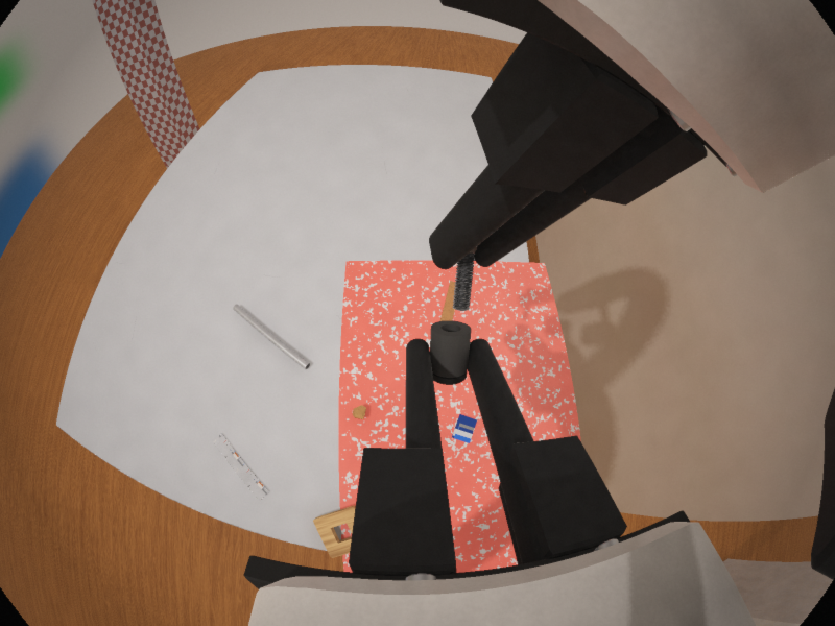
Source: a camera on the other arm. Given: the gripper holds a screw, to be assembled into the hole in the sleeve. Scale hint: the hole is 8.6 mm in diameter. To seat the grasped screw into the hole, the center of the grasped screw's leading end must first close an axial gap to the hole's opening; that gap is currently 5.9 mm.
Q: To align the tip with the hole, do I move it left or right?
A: Left

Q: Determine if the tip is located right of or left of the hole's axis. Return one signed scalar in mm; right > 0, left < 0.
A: 3.8

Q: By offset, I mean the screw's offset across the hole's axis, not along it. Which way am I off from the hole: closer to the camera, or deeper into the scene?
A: Deeper into the scene.

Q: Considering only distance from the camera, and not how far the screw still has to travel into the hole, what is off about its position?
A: It is too far from the camera

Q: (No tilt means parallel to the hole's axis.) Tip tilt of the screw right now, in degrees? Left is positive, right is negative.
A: +2°

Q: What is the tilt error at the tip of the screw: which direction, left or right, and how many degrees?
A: Left, 2°

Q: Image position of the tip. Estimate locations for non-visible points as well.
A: (460, 308)

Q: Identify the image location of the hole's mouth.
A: (451, 327)

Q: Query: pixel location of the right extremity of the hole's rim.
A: (461, 328)

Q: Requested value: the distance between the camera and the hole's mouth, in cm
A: 13.5 cm

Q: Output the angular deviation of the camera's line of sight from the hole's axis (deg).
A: 68°

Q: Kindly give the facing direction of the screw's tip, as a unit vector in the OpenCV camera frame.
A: [-0.05, 0.94, 0.35]

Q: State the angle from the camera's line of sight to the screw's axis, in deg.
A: 70°

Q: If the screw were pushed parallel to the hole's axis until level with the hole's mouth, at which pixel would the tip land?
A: (460, 320)
